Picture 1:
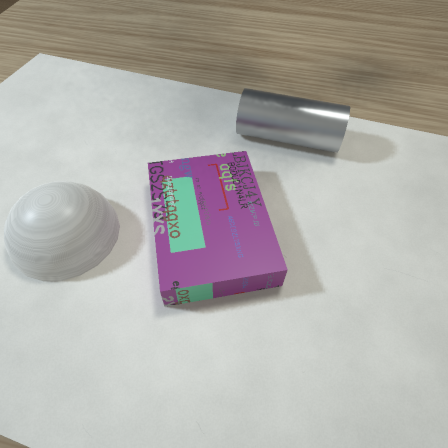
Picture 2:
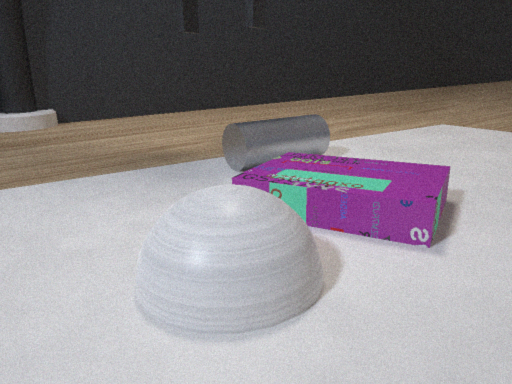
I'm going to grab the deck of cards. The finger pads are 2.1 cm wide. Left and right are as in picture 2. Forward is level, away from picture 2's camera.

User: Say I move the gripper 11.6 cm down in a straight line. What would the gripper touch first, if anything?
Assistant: The table
